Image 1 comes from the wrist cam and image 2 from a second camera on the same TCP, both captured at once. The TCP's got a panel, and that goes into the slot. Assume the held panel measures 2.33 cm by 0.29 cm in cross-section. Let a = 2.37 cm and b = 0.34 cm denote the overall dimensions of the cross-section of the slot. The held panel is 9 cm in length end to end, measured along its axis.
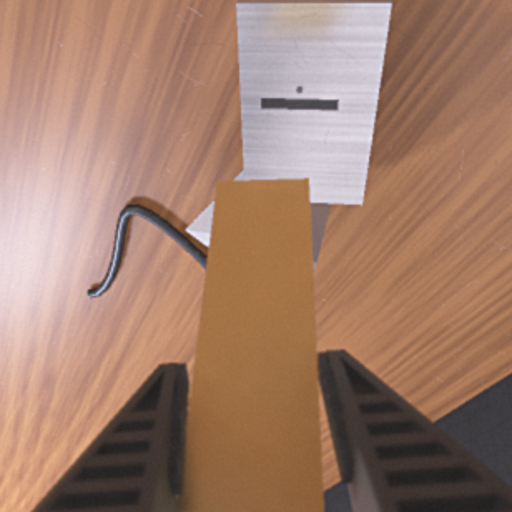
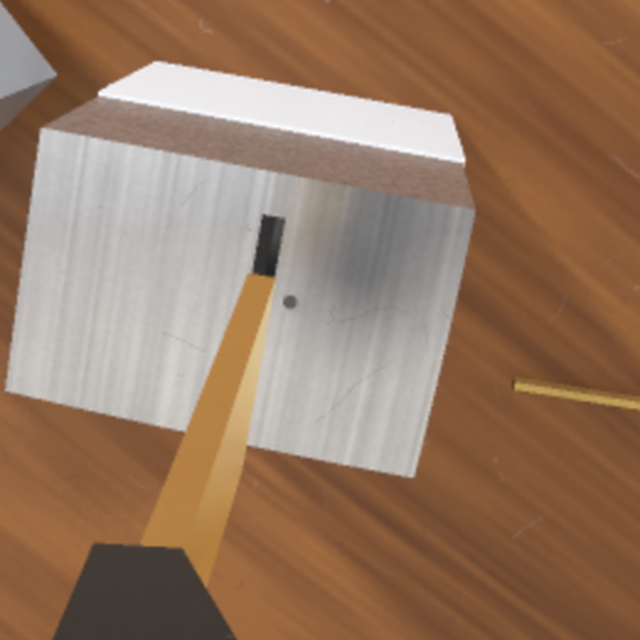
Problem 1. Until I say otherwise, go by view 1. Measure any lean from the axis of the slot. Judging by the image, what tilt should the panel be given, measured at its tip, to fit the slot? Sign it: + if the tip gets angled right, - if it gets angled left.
6°

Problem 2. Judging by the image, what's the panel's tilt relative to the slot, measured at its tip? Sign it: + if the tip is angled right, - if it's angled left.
-6°

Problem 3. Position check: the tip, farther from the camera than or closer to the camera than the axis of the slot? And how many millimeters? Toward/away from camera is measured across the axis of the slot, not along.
2 mm closer

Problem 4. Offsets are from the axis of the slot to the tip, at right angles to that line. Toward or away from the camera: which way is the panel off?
Toward the camera

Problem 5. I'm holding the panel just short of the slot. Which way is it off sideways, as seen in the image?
Left.

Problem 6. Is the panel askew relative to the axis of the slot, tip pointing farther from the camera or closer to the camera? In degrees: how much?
1 degree farther

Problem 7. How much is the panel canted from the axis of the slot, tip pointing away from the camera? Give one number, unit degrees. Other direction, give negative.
1

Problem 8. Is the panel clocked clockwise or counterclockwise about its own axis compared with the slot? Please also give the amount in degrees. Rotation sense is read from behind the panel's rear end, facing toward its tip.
1 degree counterclockwise

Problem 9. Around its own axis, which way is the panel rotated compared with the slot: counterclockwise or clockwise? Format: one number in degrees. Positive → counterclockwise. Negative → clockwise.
1
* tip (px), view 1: [262, 184]
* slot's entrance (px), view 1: [299, 104]
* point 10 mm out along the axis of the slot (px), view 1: [296, 121]
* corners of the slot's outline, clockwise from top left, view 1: [260, 97], [338, 99], [337, 110], [260, 108]
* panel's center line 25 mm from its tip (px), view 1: [260, 248]
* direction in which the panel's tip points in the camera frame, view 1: [0.06, -0.79, 0.61]
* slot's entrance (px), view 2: [259, 295]
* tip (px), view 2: [245, 374]
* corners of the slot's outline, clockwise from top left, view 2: [262, 214], [285, 218], [256, 374], [233, 369]
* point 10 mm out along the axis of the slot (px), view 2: [251, 315]
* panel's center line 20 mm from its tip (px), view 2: [214, 465]
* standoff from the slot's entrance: 46 mm
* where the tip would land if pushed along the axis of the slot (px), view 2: [283, 265]
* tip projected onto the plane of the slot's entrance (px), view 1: [282, 95]
